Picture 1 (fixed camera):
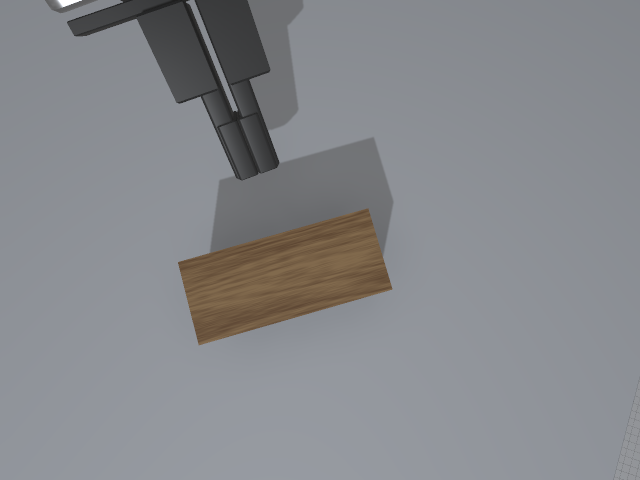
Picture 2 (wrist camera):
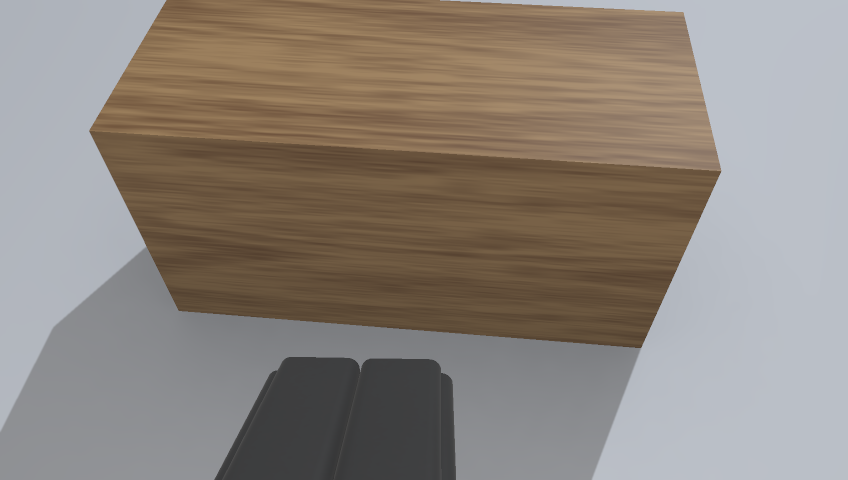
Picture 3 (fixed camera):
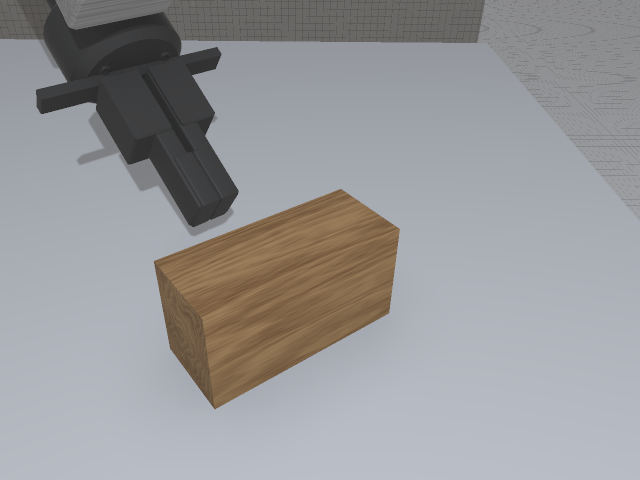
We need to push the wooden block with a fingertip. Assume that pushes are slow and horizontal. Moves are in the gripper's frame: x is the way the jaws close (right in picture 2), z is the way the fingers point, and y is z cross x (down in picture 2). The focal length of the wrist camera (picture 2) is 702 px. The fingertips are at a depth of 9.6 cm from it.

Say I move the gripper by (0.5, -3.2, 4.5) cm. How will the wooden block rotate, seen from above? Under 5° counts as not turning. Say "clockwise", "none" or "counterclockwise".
none
